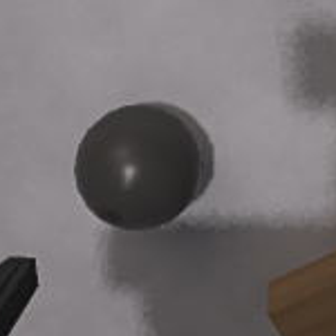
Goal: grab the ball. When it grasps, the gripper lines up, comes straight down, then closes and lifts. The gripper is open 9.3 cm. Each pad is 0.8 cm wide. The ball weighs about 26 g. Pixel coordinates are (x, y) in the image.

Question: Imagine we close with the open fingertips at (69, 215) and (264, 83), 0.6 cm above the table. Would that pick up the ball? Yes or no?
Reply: Yes
